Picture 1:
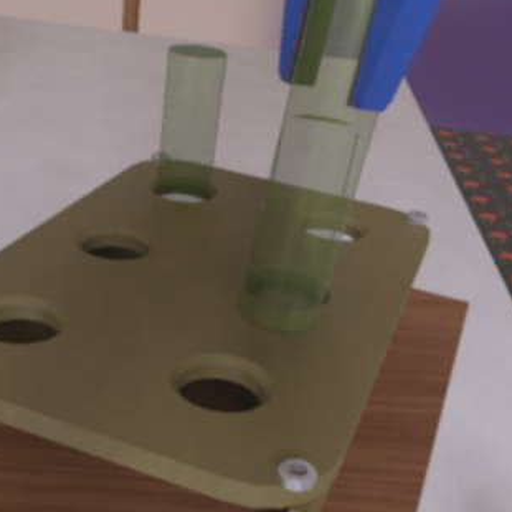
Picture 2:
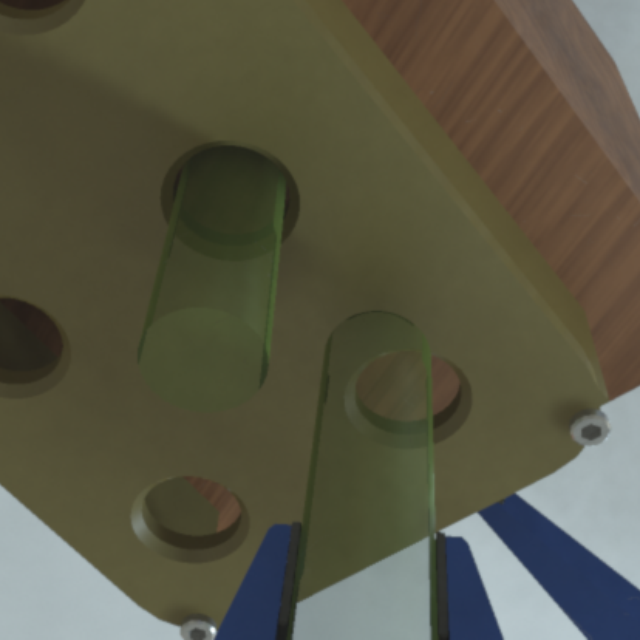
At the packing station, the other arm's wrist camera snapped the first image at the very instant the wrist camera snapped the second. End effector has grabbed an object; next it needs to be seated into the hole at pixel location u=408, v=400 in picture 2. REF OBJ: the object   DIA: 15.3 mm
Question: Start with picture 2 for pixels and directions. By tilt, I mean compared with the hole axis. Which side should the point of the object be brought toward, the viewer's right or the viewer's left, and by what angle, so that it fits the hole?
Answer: The viewer's left, 2°

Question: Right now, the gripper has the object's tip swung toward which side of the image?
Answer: Right

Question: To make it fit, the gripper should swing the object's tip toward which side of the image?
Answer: Left

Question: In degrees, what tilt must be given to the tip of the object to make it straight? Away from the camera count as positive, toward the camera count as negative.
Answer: -7°

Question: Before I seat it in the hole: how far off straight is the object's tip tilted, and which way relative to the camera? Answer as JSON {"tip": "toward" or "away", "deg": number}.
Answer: {"tip": "away", "deg": 7}

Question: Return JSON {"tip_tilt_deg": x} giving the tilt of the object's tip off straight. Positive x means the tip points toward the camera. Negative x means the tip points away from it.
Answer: {"tip_tilt_deg": -7}

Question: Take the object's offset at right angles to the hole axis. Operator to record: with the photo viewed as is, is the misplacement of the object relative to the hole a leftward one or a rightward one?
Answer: Leftward

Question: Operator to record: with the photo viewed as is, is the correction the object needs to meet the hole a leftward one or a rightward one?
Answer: Rightward

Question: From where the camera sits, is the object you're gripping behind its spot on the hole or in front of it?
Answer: In front
